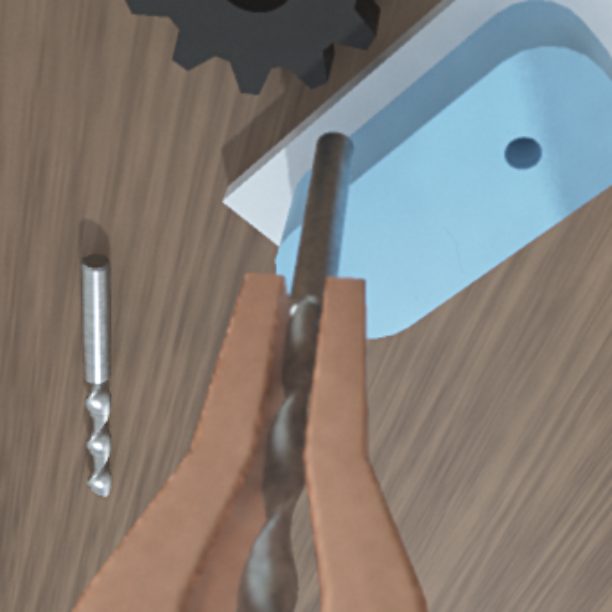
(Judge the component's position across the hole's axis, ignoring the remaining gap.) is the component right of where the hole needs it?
no

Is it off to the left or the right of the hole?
left

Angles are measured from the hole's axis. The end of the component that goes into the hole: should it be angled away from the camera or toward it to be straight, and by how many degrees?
Away from the camera, 11°

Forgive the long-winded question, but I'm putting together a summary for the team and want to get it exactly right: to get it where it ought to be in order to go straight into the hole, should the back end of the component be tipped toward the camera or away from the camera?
Toward

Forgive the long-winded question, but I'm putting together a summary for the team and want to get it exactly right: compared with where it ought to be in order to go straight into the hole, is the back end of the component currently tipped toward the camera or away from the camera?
Away

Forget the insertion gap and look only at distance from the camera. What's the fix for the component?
Move it away from the camera.
